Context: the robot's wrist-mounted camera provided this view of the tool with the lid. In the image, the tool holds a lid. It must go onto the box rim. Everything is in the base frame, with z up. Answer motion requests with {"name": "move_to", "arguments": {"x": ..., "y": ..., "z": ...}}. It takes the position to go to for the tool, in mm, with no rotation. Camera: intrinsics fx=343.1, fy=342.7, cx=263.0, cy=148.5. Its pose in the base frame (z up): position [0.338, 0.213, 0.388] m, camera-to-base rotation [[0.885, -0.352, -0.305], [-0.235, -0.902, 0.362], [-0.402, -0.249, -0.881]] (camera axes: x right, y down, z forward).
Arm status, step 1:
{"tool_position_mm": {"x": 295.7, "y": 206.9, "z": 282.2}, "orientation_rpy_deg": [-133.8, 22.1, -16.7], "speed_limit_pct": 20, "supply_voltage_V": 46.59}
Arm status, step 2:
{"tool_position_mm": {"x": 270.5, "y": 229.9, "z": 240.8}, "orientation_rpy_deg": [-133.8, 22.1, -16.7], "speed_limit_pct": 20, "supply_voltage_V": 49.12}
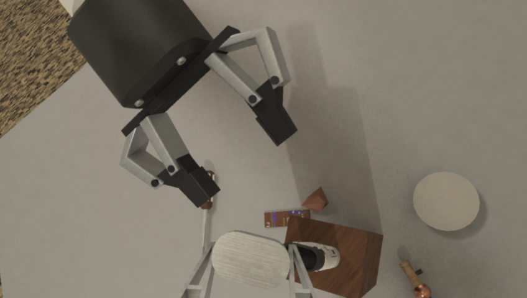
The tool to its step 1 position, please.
{"name": "move_to", "arguments": {"x": 295.7, "y": 206.9, "z": 282.2}}
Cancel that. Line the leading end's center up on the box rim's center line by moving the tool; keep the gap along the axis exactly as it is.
{"name": "move_to", "arguments": {"x": 268.7, "y": 228.1, "z": 240.8}}
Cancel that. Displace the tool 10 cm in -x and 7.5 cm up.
{"name": "move_to", "arguments": {"x": 170.5, "y": 229.9, "z": 315.8}}
